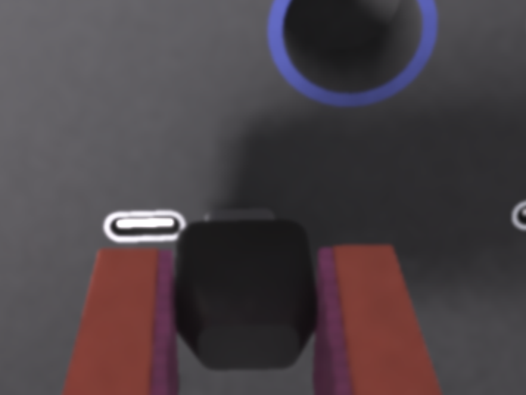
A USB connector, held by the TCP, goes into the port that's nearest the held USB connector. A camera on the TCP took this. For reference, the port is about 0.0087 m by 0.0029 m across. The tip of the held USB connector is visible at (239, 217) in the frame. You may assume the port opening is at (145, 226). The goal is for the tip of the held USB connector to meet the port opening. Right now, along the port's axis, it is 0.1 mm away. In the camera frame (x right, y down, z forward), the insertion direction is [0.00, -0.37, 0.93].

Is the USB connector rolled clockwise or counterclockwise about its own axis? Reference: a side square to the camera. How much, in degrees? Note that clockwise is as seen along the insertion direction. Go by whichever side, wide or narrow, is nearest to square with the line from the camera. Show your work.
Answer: Across its leading end, its midline runs from (205, 217) to (273, 216)
Square to the camera, that would run from (205, 219) to (273, 215)
So it's rolled about 3° clockwise
Answer: Clockwise, 3°
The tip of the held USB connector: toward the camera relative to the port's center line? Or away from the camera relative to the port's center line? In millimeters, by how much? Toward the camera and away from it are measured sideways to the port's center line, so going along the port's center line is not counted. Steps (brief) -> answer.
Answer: Leading end at (239, 217), port at (145, 226)
Gap along the axis ≈ 0.1 mm
Pushed straight in, it lands at (239, 216)
Its miss has a component of 10.7 px toward the camera
Scale that way ≈ 7.23 px/mm
Offset = 10.7 / 7.23 = 1.5 mm
Answer: Toward, 1.5 mm
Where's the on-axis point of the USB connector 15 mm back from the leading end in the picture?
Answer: (244, 288)
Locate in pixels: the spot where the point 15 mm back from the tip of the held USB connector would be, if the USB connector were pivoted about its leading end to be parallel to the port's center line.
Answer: (244, 288)
